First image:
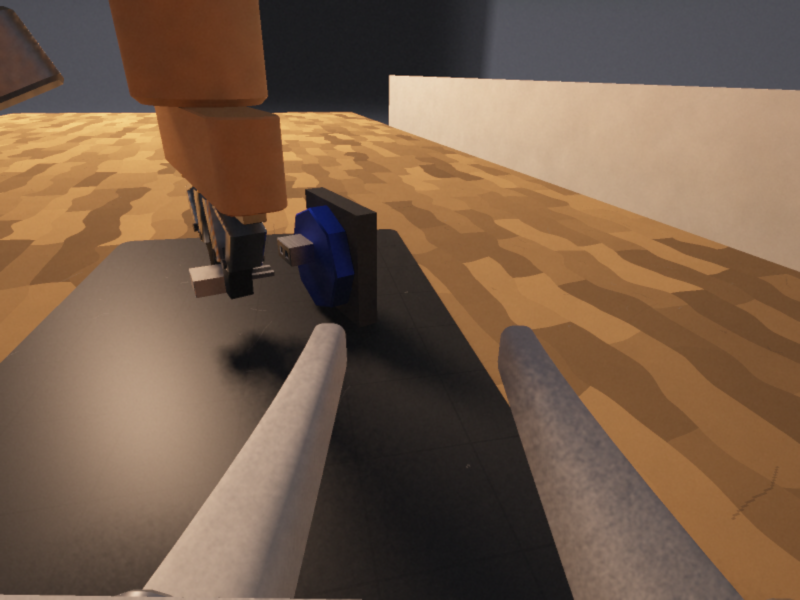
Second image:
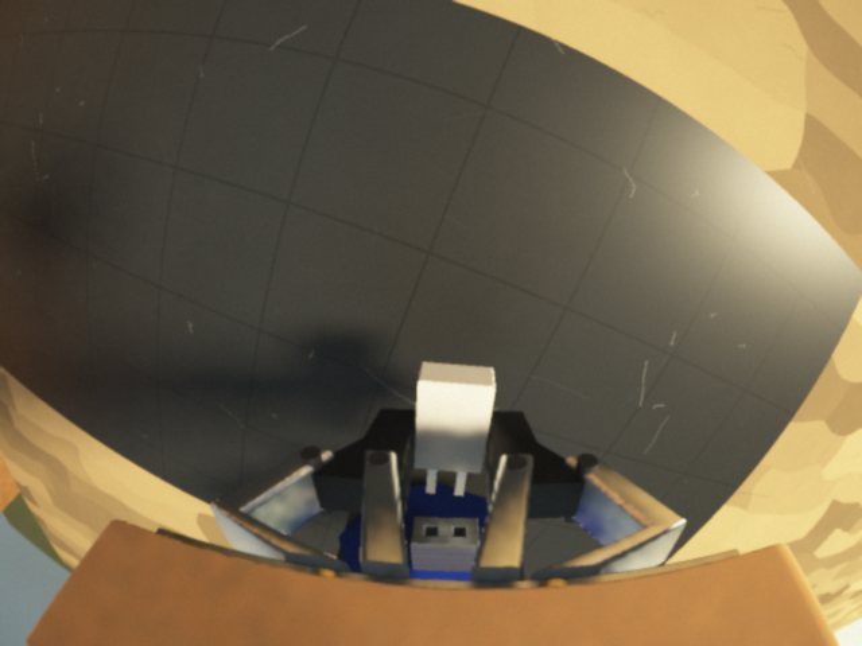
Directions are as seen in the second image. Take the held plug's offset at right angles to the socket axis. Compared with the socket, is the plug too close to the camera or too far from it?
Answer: Too far

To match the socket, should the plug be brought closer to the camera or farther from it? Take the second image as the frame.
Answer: Closer

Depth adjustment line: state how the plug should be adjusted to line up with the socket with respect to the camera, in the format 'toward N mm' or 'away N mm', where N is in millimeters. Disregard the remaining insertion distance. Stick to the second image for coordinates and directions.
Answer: toward 9 mm

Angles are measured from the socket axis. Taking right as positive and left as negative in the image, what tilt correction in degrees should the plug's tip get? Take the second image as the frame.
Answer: 4°

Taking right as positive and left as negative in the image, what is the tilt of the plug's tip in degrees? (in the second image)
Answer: -4°
